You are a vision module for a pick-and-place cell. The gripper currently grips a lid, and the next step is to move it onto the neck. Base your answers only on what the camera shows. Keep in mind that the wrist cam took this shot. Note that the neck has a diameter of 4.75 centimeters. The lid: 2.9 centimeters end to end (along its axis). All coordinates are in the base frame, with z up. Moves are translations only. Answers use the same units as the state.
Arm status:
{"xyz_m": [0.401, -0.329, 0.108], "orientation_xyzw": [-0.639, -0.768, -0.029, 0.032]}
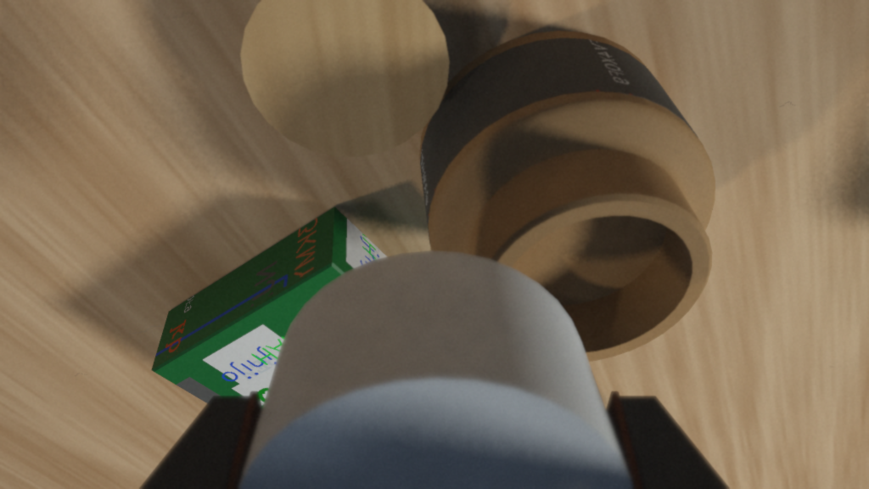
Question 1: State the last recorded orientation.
[-0.639, -0.768, -0.029, 0.032]
